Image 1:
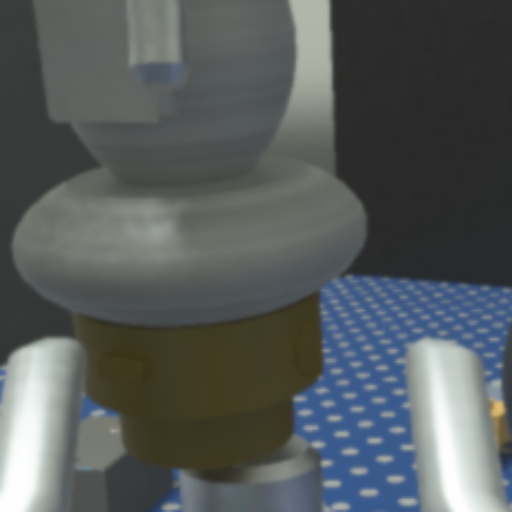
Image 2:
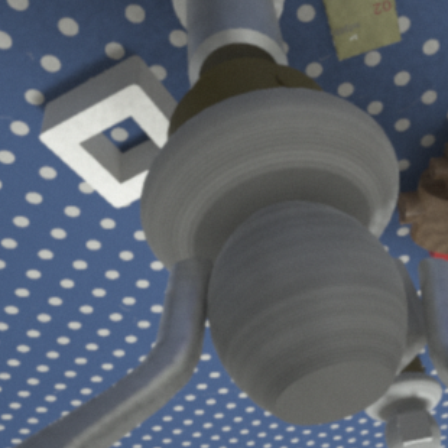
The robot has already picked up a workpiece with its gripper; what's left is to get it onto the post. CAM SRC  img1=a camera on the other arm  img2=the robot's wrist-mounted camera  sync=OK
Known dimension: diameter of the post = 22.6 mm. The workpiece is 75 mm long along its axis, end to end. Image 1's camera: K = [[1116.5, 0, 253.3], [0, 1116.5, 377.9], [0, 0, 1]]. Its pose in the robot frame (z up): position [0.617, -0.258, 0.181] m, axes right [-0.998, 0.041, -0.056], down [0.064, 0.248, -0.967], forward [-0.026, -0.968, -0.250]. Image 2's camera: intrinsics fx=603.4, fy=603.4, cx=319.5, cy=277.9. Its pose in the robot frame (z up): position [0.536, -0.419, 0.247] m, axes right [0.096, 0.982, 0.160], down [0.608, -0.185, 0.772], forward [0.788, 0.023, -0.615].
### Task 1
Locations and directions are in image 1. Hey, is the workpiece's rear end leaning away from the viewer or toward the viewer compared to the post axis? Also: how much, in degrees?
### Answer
6 degrees toward
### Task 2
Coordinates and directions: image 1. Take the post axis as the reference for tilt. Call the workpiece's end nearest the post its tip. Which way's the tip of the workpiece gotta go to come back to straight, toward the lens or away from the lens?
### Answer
Toward
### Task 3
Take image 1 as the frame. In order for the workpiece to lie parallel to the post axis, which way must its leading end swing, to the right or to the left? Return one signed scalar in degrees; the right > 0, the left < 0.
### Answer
-1
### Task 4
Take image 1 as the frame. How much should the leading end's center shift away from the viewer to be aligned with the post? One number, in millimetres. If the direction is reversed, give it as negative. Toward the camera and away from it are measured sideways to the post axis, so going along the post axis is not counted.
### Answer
-0.5
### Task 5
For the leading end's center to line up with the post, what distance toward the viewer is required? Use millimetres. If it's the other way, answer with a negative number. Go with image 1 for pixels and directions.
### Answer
0.5
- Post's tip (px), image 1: [249, 447]
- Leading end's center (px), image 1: [208, 433]
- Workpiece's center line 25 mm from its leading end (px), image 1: [194, 279]
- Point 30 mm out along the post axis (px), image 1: [237, 258]
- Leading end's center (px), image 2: [244, 110]
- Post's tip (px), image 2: [240, 80]
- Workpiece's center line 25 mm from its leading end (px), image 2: [267, 182]
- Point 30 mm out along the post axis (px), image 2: [252, 168]
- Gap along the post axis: 2.6 mm
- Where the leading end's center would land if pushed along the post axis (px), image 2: [243, 104]
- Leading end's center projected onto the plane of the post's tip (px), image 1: [209, 449]
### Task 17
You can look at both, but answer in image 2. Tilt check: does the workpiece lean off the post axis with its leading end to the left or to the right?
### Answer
Left
